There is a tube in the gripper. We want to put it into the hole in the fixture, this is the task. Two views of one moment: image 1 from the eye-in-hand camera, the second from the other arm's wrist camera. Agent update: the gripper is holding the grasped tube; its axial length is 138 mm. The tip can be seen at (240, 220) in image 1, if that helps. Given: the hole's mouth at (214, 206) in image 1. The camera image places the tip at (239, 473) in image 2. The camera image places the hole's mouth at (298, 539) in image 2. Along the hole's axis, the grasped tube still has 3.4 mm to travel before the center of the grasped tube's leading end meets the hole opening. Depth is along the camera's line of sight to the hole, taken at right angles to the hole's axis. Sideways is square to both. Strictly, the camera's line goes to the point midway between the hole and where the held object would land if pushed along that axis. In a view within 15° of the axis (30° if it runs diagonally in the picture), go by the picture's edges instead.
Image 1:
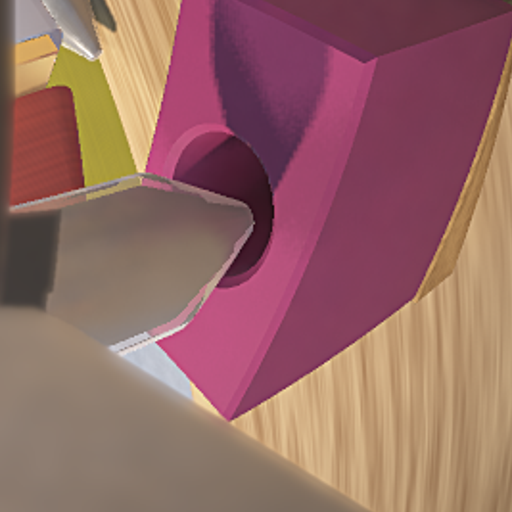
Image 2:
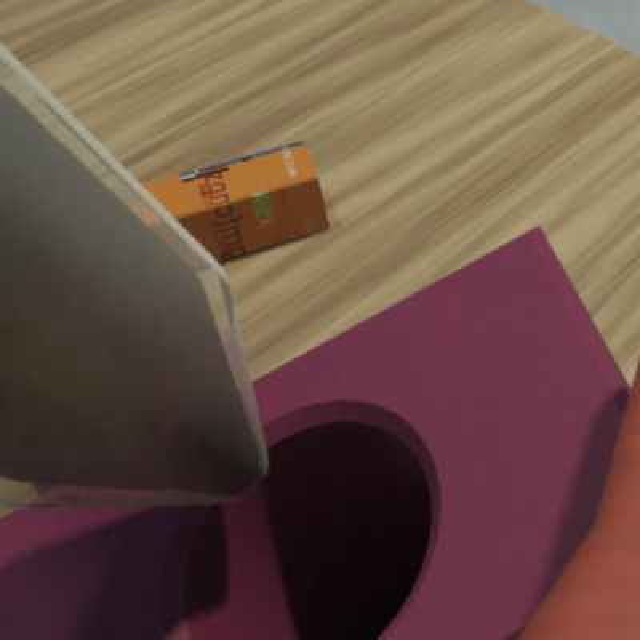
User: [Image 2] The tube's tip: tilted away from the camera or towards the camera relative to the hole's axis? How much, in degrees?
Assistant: 0.0°

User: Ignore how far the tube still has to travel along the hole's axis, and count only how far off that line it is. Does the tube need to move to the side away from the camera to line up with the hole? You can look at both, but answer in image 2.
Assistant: No

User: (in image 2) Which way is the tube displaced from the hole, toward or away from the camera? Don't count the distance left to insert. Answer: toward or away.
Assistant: away

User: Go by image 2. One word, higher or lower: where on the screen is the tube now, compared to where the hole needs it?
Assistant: higher

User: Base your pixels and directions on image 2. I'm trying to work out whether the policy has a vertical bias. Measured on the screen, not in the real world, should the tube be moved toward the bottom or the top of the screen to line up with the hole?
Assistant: Bottom

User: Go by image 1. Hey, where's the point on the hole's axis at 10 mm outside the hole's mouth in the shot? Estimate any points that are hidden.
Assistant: (182, 218)

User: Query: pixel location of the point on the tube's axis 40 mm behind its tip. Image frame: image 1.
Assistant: (91, 275)

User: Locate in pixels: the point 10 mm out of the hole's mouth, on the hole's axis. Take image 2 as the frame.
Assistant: (251, 504)

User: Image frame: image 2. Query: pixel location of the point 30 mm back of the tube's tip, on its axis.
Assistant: (68, 342)

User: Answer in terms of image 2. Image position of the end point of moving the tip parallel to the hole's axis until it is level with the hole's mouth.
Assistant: (254, 484)

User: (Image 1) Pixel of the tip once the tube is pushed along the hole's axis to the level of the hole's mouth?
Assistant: (250, 215)
